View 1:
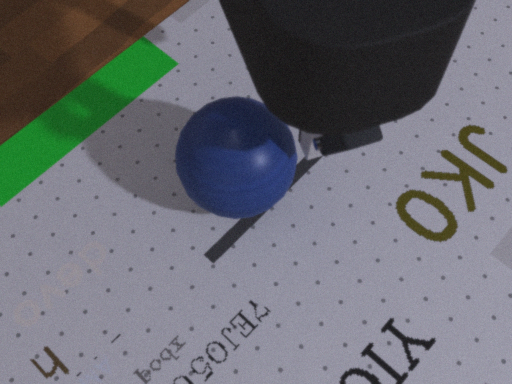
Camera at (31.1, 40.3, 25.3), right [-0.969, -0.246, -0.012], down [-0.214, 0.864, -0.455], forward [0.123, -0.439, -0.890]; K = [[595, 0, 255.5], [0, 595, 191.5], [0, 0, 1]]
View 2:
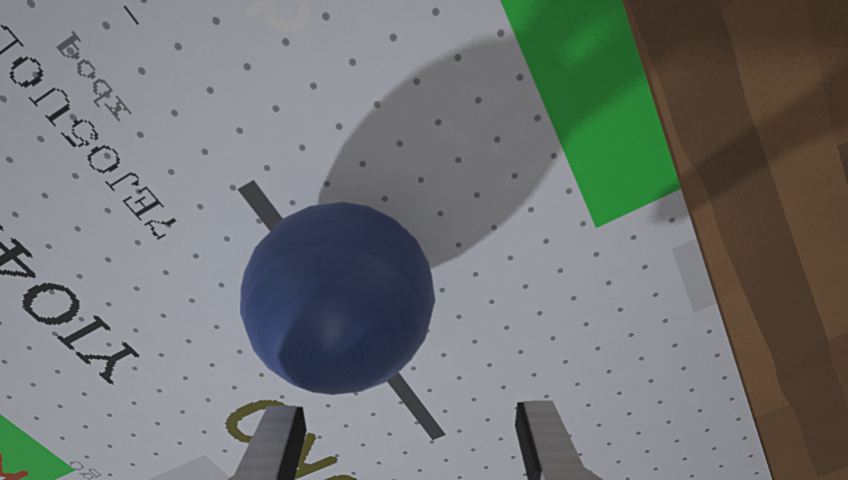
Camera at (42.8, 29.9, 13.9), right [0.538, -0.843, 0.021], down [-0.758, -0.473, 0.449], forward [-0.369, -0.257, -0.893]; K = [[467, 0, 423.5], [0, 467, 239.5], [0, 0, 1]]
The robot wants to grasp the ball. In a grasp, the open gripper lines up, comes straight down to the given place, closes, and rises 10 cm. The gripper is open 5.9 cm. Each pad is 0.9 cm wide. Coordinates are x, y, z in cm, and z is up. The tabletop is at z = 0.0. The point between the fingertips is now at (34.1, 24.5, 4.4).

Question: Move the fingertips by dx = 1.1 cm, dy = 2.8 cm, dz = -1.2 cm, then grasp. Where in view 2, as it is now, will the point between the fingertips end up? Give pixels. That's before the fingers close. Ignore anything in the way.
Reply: (345, 320)

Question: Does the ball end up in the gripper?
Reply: Yes.

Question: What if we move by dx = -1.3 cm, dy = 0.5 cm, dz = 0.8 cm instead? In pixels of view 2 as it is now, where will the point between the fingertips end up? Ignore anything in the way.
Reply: (371, 461)

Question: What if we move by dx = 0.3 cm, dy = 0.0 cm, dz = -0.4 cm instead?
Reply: (416, 398)

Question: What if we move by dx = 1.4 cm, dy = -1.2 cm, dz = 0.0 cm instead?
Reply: (473, 399)

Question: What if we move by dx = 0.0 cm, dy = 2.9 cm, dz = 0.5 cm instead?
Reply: (313, 387)

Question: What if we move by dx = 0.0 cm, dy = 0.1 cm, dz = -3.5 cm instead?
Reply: (409, 334)
